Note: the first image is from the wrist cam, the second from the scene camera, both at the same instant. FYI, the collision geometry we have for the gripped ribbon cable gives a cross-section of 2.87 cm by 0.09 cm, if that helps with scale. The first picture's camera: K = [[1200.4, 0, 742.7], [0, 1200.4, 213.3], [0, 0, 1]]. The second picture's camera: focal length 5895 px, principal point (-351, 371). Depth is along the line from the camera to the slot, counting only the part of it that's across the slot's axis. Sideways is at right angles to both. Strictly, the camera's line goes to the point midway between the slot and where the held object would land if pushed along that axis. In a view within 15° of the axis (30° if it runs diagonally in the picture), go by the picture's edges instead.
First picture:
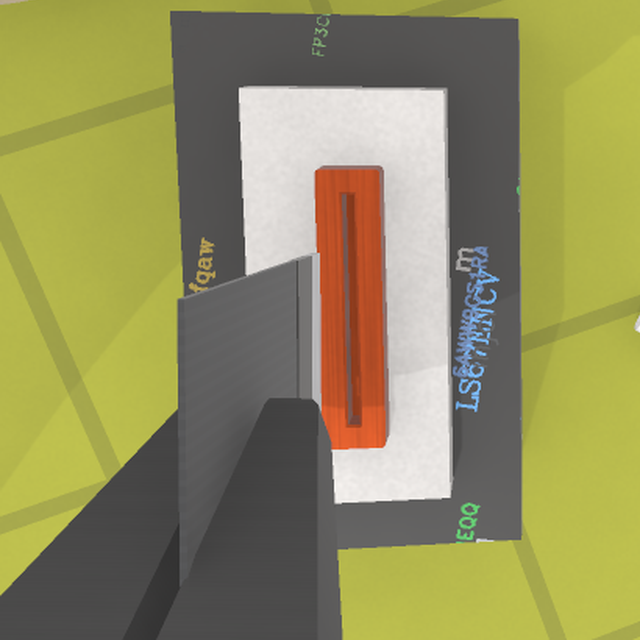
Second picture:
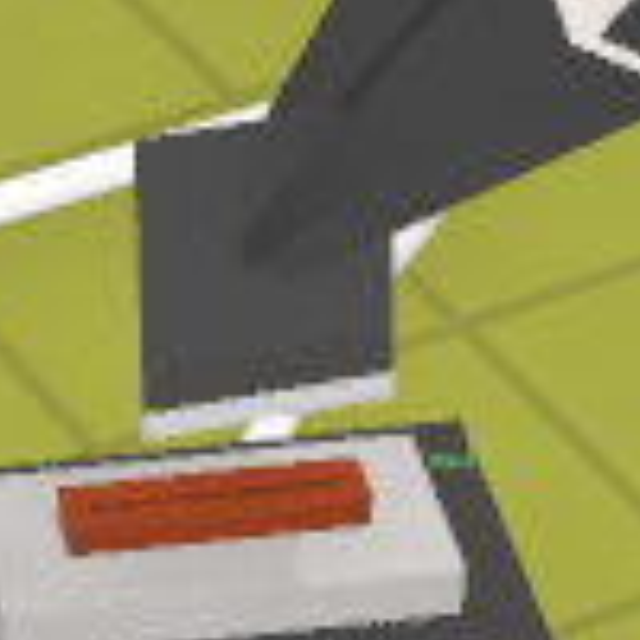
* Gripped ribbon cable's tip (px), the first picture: (316, 378)
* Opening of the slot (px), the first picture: (350, 311)
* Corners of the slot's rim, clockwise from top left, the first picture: (341, 194), (353, 194), (359, 425), (348, 425)
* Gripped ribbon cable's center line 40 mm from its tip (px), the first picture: (201, 469)
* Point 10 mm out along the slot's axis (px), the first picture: (338, 331)
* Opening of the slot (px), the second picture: (215, 492)
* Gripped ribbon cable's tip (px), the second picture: (269, 415)
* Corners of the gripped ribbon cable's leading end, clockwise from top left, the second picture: (146, 434), (390, 391), (392, 397), (148, 439)
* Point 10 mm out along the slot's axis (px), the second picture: (221, 425)
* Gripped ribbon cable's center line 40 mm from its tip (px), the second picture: (264, 150)
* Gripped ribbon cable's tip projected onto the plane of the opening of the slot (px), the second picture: (261, 500)
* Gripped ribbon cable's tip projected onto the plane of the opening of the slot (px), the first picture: (333, 350)
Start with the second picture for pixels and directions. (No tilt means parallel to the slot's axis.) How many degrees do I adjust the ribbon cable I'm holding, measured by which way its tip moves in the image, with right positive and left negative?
-4°
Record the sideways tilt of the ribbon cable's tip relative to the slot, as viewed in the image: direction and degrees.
Right, 4°
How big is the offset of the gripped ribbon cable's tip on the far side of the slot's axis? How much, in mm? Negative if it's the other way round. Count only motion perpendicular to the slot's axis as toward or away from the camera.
-0.6
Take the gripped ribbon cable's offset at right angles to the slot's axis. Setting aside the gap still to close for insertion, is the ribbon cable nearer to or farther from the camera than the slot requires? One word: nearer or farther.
nearer
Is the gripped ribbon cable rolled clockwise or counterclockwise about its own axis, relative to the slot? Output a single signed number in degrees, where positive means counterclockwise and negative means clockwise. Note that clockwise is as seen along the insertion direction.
0
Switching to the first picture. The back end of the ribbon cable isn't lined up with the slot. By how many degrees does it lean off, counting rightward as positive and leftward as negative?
-6°
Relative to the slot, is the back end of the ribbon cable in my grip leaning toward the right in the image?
No
